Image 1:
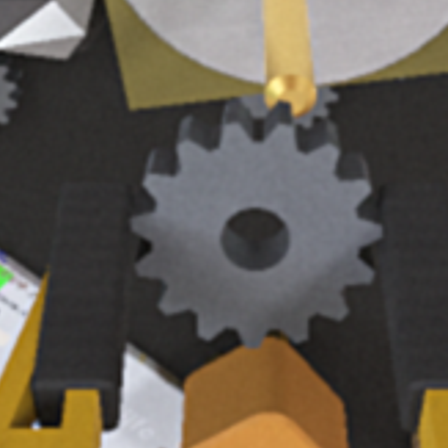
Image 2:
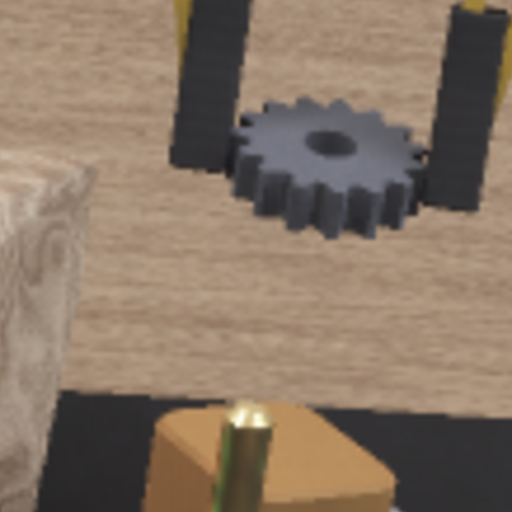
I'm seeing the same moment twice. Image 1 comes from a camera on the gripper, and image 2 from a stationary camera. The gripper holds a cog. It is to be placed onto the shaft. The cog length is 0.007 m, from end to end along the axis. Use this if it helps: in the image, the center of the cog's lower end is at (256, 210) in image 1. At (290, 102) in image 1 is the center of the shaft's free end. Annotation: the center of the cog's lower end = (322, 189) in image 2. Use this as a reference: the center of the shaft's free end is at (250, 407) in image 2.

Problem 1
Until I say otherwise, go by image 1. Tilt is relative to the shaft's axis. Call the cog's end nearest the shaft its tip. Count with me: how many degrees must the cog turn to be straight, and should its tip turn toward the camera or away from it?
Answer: 10 degrees, toward the camera.

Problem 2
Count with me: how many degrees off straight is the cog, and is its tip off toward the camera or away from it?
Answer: 10 degrees, away from the camera.

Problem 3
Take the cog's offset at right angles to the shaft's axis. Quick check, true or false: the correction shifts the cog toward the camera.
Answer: False

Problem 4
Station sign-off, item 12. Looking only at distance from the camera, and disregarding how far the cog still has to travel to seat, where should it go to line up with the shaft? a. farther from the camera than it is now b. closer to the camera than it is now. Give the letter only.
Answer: a
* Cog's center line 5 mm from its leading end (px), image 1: (255, 229)
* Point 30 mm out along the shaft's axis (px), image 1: (298, 224)
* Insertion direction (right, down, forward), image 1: [0.02, -0.53, 0.85]
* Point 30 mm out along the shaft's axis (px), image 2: (281, 216)
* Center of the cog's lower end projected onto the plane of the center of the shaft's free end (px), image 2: (282, 432)
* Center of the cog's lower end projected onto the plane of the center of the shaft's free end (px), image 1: (254, 56)
